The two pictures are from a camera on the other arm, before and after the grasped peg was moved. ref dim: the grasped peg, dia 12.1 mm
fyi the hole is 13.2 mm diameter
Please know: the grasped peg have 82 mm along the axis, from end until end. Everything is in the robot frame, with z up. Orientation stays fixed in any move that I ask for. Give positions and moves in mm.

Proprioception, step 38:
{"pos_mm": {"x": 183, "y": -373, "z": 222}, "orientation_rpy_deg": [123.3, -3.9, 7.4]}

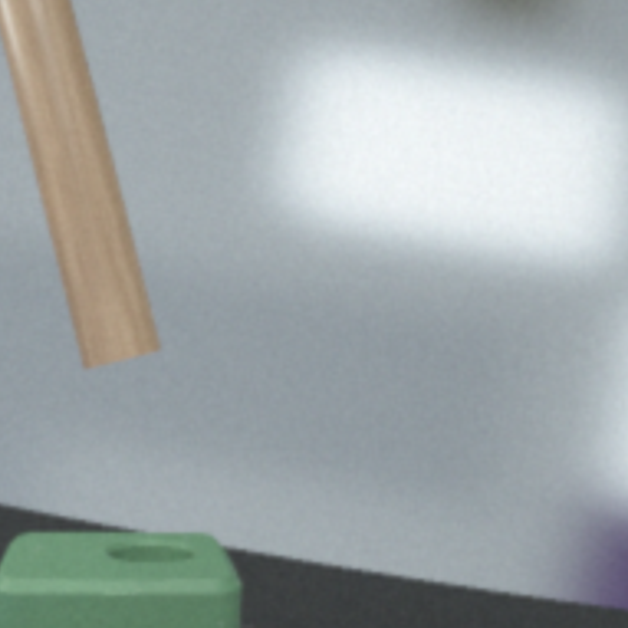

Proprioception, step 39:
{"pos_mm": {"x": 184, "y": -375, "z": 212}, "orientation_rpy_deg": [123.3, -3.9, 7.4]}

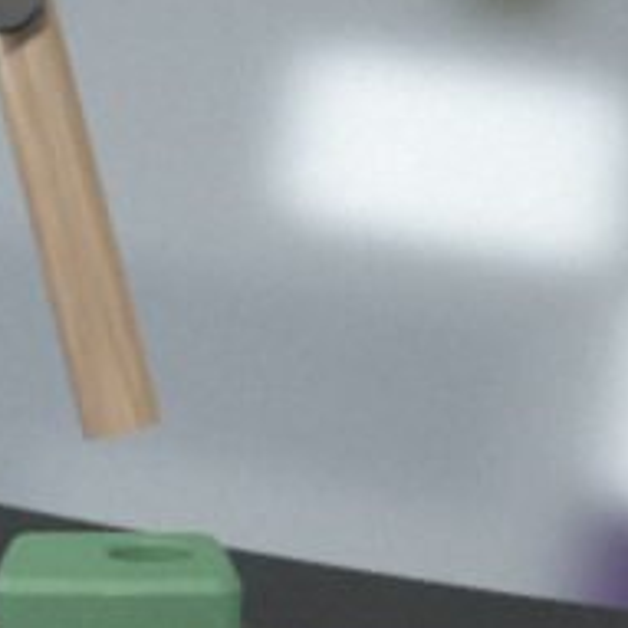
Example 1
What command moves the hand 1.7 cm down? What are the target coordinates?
{"x": 184, "y": -375, "z": 195}
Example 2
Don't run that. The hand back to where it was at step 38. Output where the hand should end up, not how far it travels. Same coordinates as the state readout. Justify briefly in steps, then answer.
Now at {"x": 184, "y": -375, "z": 212}
Move by {"x": -1, "y": 2, "z": 10}
x: 184 - 1 = 183
y: -375 + 2 = -373
z: 212 + 10 = 222
=> {"x": 183, "y": -373, "z": 222}
